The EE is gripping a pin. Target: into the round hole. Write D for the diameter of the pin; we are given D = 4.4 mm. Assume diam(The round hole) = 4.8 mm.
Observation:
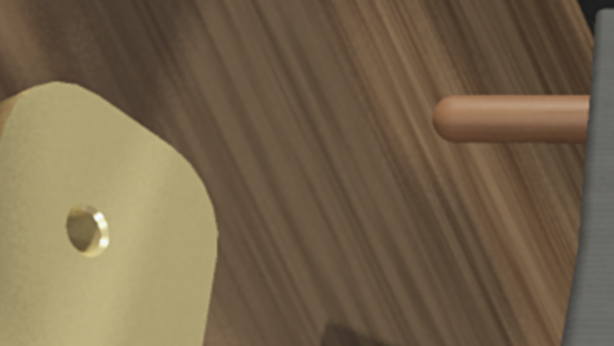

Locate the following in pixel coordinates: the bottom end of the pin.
(433, 118)
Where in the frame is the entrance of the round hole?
(87, 230)
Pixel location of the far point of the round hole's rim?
(102, 224)
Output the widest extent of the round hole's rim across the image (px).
45 px
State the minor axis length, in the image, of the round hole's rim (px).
33 px
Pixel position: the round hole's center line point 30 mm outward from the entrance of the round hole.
(322, 135)
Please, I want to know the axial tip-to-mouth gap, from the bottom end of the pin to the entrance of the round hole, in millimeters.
43.9 mm
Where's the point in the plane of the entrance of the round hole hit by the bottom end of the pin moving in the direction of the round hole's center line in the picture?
(69, 262)
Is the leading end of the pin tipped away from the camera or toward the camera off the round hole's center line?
toward
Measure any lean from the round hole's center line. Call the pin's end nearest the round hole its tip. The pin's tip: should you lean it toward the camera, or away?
away
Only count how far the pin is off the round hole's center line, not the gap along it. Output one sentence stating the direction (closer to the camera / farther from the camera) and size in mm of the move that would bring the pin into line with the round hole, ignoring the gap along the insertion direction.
Move it 3.9 mm farther from the camera.
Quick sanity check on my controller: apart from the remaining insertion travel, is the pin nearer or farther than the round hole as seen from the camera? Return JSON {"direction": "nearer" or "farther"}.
{"direction": "nearer"}
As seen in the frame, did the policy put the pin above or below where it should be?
Below
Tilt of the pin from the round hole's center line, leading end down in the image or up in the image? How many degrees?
up, 22.1 degrees
